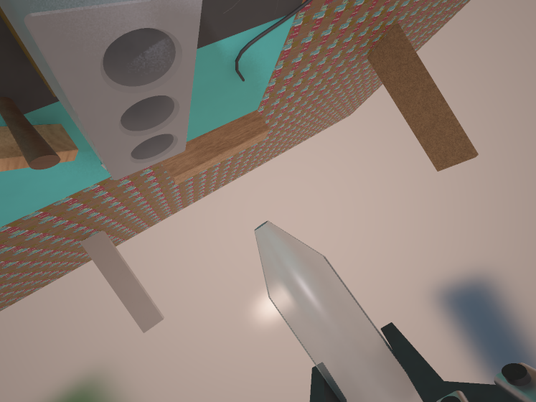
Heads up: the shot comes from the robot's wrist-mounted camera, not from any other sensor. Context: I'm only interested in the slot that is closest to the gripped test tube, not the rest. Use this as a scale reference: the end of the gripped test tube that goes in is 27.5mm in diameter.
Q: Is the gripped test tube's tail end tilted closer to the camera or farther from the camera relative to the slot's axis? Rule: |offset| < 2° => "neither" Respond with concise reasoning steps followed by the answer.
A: If it were straight, the gripped test tube would be seen about 91° from end-on
It's seen about 84° from end-on
Its tail end leans 91 - 84 = 7° closer to the camera, so its leading end points farther from the camera
So: closer

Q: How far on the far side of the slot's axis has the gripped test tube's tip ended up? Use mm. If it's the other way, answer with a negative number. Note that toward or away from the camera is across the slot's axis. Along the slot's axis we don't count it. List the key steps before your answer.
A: Leading end at (261, 225), slot at (144, 64)
Gap along the axis ≈ 82.4 mm
Pushed straight in, it lands at (145, 50)
Its miss has a component of 12.5 px closer to the camera
Scale that way ≈ 1.92 px/mm
Offset = 12.5 / 1.92 = 6.5 mm
So: -6.5
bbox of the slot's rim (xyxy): [106, 32, 178, 90]
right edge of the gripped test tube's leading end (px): (268, 220)
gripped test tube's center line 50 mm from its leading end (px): (334, 329)
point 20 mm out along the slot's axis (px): (172, 105)
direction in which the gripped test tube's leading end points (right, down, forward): [-0.58, -0.81, 0.08]
